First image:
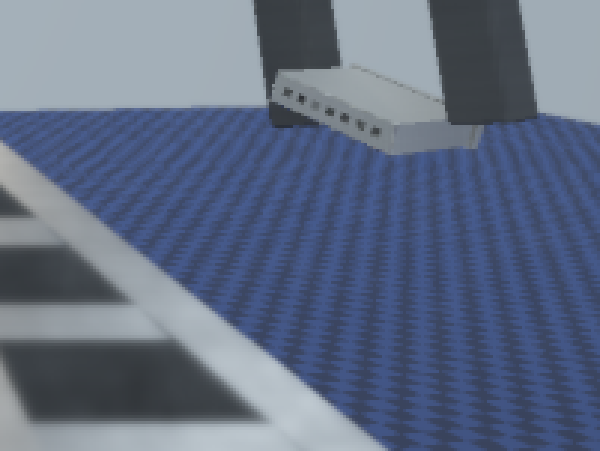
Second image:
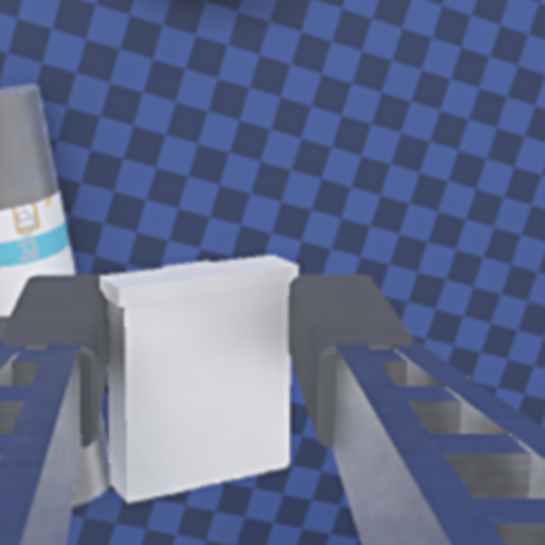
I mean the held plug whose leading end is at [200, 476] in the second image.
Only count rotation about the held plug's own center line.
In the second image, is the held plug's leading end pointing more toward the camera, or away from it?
Away
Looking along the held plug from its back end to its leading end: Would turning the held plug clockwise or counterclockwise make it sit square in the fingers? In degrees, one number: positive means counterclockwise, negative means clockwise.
-25
